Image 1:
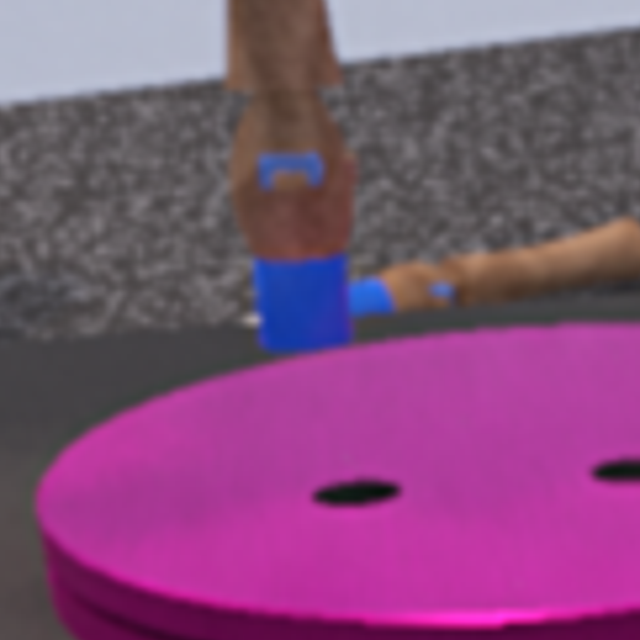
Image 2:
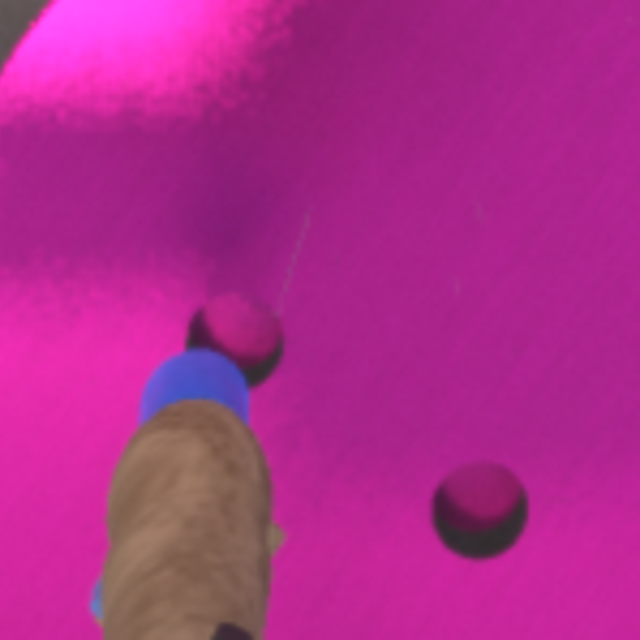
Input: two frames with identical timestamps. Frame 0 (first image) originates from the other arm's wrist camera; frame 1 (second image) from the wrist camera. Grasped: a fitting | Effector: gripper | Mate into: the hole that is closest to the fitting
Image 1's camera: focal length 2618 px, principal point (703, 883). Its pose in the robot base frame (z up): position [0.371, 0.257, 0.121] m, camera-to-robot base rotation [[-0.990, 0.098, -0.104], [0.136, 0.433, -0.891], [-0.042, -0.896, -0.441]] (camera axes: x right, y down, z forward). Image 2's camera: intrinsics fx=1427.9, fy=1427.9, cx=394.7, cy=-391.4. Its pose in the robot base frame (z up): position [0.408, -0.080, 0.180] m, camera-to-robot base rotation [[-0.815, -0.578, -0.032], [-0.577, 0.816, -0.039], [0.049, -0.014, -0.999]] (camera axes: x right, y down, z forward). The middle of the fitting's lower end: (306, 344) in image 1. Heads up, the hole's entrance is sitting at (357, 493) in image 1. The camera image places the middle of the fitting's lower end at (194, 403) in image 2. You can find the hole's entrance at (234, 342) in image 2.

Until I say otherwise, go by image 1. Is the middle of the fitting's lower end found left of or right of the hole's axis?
Left
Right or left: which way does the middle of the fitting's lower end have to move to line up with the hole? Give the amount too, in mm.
3.6 mm right
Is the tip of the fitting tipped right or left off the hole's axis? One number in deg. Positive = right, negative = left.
-1.3
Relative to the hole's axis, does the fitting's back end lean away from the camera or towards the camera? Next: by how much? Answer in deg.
5.1 deg away
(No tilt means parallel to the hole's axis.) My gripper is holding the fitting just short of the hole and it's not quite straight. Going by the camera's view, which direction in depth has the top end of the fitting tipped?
Away from the camera
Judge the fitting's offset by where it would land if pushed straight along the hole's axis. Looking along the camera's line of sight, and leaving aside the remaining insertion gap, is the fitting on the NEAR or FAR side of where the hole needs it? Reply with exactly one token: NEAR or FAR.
FAR
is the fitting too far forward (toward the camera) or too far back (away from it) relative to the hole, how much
too far back, 0.9 mm
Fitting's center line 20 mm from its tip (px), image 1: (289, 147)
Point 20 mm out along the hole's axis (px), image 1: (337, 308)
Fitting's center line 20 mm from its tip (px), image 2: (189, 531)
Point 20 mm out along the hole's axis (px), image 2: (220, 459)
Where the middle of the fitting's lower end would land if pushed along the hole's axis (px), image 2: (209, 314)
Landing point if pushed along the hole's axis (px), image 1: (323, 493)
